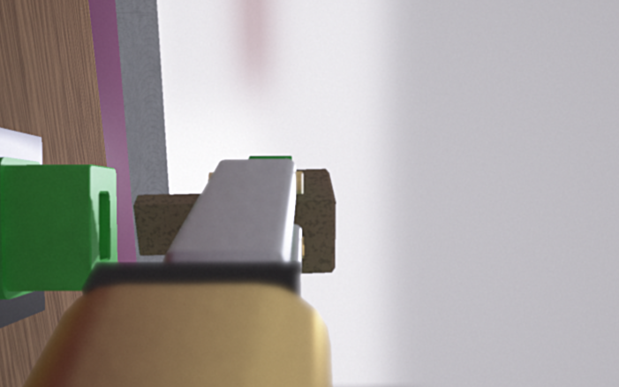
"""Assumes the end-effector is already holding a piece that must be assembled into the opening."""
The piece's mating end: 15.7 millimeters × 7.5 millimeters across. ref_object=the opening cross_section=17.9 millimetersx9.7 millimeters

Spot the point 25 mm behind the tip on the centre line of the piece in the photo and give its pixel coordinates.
(228, 222)

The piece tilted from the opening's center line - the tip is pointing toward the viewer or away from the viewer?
toward

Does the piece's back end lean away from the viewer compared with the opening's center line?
yes

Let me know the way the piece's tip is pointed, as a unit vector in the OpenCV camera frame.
[-1.00, 0.03, -0.06]

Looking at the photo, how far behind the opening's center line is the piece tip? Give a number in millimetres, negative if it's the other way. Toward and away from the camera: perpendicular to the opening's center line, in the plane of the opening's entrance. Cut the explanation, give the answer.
+5

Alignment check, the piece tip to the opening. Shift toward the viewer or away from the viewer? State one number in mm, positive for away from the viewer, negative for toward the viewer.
-5

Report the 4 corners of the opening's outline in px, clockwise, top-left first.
(98, 192), (109, 193), (110, 258), (99, 261)

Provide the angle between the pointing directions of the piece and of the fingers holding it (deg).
94

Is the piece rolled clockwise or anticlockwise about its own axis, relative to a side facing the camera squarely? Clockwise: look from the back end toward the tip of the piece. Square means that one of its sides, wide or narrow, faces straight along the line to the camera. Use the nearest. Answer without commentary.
anticlockwise

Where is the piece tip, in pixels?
(138, 225)

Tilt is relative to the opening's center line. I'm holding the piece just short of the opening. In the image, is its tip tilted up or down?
Down

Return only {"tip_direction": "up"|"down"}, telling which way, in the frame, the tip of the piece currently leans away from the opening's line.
{"tip_direction": "down"}

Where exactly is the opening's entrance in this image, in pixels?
(104, 226)

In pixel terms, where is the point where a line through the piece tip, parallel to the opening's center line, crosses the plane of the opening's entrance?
(110, 225)

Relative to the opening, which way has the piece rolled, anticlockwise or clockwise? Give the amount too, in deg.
24° anticlockwise
